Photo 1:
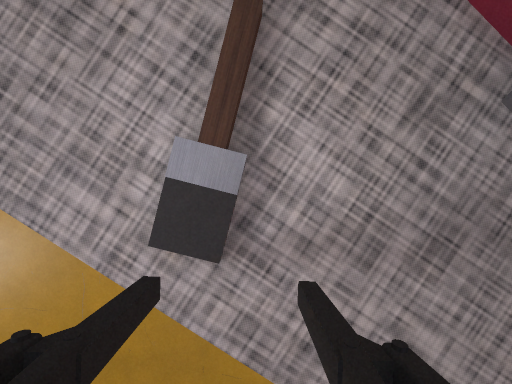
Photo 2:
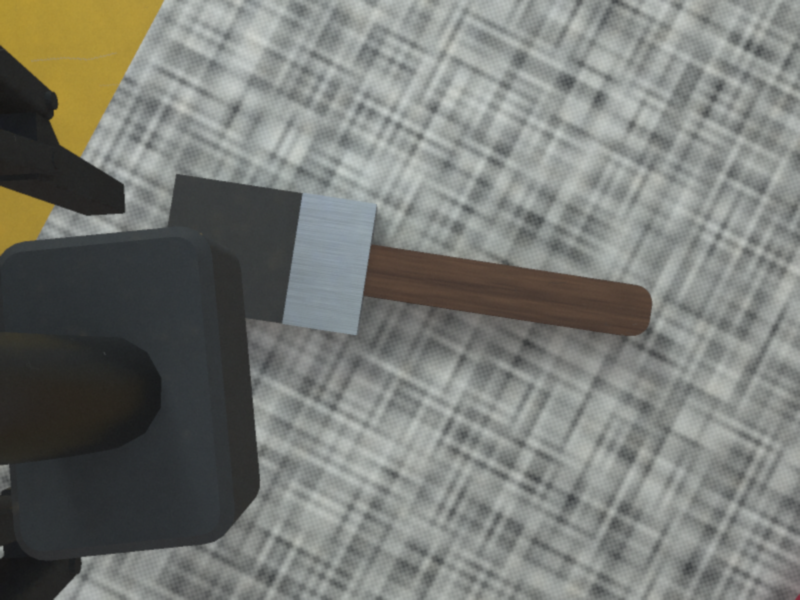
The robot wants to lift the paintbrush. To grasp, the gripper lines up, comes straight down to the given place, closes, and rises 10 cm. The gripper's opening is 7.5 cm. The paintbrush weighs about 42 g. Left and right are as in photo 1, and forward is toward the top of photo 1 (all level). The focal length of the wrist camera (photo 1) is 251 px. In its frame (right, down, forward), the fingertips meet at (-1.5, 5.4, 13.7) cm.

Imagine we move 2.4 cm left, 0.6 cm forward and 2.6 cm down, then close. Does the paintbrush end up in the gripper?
No.

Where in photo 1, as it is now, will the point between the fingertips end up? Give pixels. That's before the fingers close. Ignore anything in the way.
(196, 265)
